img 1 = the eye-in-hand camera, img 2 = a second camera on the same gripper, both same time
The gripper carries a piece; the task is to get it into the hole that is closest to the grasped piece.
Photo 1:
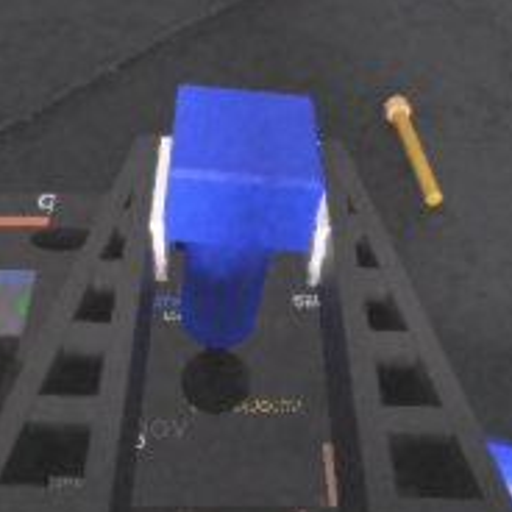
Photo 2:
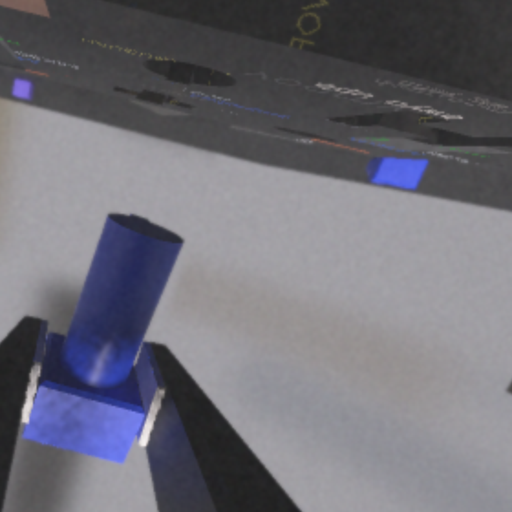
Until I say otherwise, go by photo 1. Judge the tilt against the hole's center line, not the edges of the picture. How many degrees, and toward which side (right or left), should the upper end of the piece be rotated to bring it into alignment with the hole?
5° to the left
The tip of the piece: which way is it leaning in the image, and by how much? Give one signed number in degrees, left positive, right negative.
5°
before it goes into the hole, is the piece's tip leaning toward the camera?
yes
